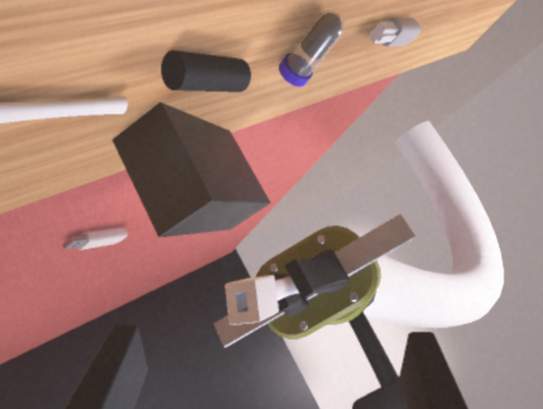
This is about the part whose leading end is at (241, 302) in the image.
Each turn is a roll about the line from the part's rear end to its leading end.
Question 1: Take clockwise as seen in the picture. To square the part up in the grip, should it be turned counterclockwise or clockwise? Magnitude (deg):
counterclockwise, 21.5 degrees
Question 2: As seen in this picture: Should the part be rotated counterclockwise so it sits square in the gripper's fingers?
yes
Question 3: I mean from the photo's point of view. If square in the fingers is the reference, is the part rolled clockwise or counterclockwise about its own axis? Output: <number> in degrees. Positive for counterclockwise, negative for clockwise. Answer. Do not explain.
-21.5
